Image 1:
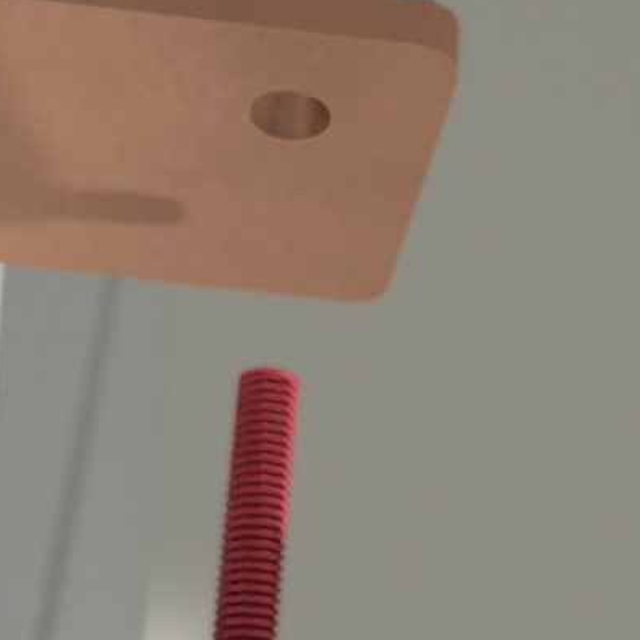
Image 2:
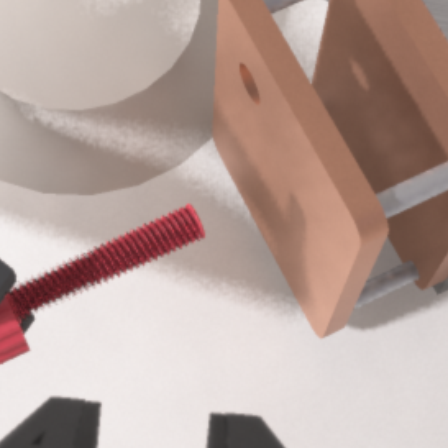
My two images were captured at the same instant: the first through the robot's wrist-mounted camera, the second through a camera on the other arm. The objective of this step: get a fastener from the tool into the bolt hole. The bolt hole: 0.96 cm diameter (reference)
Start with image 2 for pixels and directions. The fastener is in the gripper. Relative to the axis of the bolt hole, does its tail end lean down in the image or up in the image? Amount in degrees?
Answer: 0 degrees
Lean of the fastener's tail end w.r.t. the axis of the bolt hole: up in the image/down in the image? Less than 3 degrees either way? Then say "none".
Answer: none
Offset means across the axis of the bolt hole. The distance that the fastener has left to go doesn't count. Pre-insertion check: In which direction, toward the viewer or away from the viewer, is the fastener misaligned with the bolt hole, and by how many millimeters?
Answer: Toward the viewer, 9.1 mm
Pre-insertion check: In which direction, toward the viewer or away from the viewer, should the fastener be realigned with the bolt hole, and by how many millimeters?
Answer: Away from the viewer, 9.1 mm
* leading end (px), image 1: (268, 379)
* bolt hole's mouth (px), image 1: (290, 116)
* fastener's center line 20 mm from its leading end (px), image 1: (254, 529)
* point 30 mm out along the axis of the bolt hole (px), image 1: (267, 350)
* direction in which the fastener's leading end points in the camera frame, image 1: [0.09, -0.93, 0.35]
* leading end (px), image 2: (197, 220)
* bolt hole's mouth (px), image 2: (249, 83)
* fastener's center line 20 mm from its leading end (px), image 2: (105, 262)
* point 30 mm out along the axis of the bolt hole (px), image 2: (119, 141)
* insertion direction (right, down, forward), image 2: [0.90, -0.41, 0.15]
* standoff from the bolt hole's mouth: 23.4 mm
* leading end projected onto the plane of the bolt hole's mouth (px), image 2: (301, 173)
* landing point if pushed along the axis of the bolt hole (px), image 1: (284, 218)
